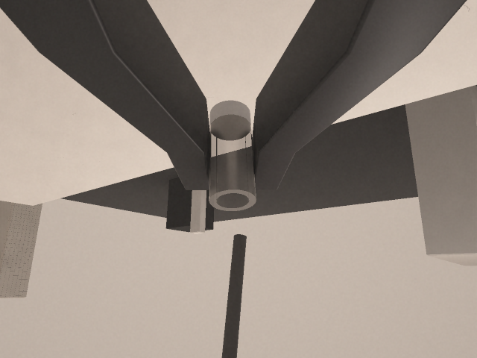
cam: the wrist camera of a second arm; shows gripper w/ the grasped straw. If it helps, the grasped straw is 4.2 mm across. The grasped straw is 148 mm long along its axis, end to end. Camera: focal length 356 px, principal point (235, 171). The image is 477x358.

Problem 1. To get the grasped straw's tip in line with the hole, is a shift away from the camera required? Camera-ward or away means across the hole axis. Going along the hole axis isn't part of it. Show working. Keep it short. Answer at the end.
Tip at (240, 236), hole at (232, 201)
Gap along the axis ≈ 11.4 mm
Pushed straight in, it lands at (238, 204)
Its miss has a component of 4.0 px away from the camera
Scale that way ≈ 1.33 px/mm
Offset = 4.0 / 1.33 = 3.0 mm
Answer: No

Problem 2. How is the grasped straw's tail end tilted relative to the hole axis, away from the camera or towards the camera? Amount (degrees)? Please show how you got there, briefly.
Tip at (240, 236)
30 mm back along its center line: (231, 337)
If it were straight, that would be at (244, 337)
The difference has a component of 0.7 px away from the camera
At about 0.46 px/mm, that's 0.7 / 0.46 = 1.5 mm
Its tail end leans asin(1.5 / 30) = 3° that way, so its tip points towards the camera
Answer: Away, 3 degrees
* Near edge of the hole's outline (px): (232, 193)
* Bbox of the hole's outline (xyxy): [216, 193, 249, 208]
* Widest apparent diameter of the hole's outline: 33 px
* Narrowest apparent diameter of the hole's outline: 15 px
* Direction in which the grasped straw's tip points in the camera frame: [0.09, -0.87, 0.48]
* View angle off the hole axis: 63 degrees
